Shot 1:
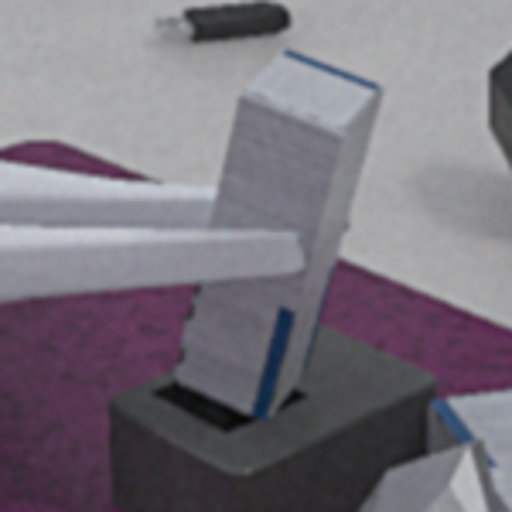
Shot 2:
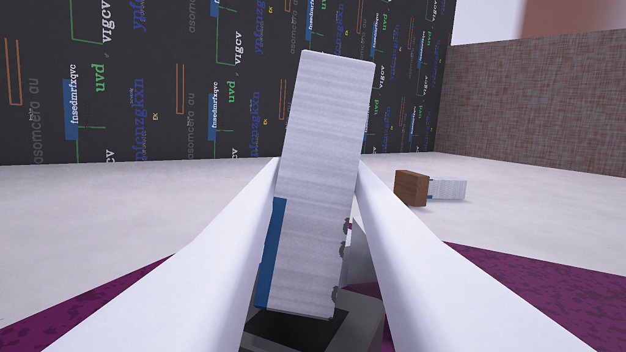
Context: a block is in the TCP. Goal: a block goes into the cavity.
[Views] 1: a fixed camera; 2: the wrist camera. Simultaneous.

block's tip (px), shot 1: (239, 376)
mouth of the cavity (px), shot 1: (229, 394)
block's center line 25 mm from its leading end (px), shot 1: (262, 289)
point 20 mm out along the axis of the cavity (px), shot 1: (228, 314)
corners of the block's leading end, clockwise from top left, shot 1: (217, 334), (300, 371), (263, 421), (178, 381)
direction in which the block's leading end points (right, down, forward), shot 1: [-0.11, 0.82, 0.56]
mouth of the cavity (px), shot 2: (297, 319)
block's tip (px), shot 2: (293, 304)
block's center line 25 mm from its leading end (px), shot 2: (307, 225)
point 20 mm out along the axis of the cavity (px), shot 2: (301, 259)
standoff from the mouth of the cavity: 4.1 mm
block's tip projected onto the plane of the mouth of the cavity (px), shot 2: (292, 316)
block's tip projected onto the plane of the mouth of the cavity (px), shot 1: (240, 392)
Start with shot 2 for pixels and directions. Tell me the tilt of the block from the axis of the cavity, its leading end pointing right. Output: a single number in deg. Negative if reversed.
-6.5
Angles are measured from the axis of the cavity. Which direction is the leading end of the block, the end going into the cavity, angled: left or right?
left
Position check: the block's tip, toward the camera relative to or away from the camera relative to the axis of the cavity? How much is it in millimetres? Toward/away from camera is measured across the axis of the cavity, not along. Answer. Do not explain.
away, 1.9 mm
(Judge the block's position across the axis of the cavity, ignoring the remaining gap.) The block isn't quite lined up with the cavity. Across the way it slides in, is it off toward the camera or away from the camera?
away
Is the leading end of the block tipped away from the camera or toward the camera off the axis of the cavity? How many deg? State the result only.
toward, 15.3°
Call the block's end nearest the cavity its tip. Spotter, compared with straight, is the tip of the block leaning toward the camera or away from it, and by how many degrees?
Toward the camera, 15.3°
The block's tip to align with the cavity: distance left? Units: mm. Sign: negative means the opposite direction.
-1.7
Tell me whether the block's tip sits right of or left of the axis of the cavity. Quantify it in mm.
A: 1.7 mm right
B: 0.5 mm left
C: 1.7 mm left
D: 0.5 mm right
C
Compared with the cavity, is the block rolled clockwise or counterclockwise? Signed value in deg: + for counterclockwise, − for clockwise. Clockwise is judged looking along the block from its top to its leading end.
23.4
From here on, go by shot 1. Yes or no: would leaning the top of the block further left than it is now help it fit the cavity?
yes
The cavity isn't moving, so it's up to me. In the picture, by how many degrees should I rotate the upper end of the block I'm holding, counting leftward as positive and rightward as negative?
11.4°
